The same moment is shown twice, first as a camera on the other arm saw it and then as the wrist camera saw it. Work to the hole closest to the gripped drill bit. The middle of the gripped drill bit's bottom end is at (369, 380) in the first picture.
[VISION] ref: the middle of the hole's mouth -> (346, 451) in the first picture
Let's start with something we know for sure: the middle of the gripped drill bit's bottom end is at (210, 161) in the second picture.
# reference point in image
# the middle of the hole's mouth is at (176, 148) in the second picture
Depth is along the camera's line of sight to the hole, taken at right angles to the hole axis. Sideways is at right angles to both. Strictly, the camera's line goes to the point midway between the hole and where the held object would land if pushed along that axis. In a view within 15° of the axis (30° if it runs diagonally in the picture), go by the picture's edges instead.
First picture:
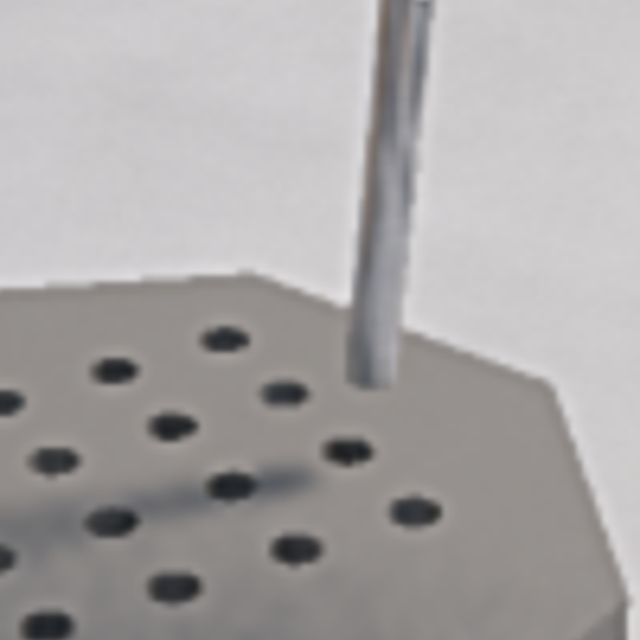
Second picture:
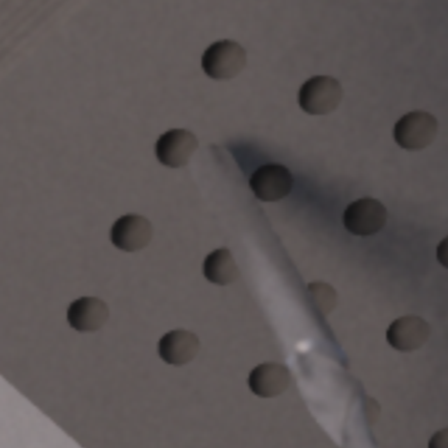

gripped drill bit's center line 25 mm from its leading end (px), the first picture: (403, 32)
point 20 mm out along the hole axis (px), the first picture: (346, 200)
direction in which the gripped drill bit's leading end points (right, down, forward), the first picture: [-0.07, 0.83, 0.56]
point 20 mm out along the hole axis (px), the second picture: (275, 268)
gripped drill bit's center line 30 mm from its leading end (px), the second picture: (327, 381)
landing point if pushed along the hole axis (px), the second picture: (180, 126)
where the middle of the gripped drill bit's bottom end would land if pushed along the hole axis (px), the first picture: (368, 461)

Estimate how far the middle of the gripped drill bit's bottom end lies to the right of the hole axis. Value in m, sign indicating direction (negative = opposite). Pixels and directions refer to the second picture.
0.0015

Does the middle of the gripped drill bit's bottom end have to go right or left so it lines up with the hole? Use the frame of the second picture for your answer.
left

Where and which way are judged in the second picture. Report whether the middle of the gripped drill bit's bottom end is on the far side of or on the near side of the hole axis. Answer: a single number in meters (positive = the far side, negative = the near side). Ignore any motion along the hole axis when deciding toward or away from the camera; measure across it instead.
-0.0016

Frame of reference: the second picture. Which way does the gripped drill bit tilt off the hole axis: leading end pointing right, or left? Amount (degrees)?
right, 7 degrees

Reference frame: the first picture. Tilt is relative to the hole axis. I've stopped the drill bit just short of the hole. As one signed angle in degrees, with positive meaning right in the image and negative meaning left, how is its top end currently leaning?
5°

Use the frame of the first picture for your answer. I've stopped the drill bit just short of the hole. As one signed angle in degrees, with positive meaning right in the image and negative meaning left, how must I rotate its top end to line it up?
-5°
